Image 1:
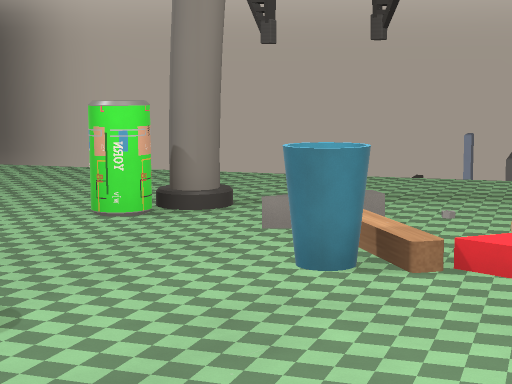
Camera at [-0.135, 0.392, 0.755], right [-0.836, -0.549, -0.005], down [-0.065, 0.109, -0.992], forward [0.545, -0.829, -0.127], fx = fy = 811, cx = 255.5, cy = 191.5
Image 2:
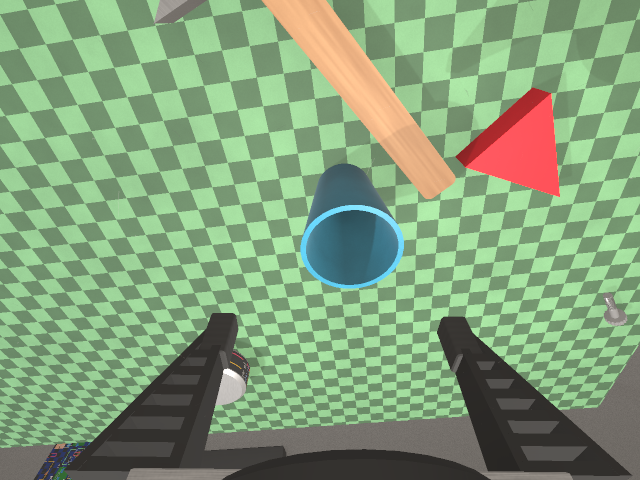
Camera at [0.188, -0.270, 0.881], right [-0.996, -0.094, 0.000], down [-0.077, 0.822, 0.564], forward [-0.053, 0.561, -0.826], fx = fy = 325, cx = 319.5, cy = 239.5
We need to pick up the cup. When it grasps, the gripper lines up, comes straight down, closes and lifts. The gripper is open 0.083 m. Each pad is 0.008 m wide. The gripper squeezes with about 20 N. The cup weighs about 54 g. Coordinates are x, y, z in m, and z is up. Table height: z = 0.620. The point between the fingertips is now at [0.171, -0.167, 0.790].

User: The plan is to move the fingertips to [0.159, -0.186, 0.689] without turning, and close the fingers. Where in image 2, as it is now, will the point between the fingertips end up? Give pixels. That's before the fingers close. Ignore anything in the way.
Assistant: [353, 181]

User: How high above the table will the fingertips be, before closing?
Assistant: 0.069 m

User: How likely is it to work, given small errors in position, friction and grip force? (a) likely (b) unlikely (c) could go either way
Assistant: b

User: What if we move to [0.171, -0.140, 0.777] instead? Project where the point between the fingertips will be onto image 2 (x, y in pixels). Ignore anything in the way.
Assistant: [330, 341]

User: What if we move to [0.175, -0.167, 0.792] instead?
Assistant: [328, 327]

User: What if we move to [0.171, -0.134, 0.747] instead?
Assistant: [328, 304]

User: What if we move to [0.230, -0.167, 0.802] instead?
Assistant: [182, 337]
